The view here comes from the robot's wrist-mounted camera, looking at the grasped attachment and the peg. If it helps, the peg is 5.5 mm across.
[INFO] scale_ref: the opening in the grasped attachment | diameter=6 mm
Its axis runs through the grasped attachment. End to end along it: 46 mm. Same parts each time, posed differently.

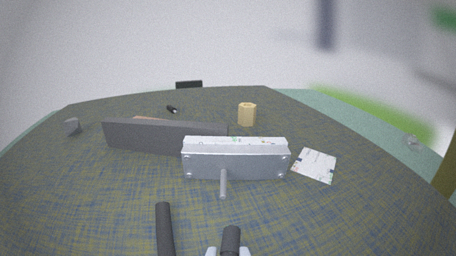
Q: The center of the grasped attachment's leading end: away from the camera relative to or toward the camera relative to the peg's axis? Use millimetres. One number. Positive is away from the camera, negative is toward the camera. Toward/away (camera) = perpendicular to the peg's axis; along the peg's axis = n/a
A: +0.3
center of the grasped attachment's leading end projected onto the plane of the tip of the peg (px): x=231, y=198
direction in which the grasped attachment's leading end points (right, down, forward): [0.10, -0.36, 0.93]

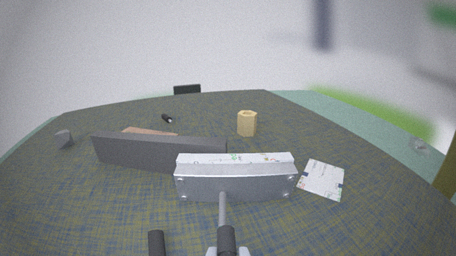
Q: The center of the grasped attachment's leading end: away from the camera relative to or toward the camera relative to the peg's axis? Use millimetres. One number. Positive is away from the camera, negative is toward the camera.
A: -3.2
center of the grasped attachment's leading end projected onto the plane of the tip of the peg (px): x=225, y=224
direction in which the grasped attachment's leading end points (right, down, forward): [-0.05, -0.36, 0.93]
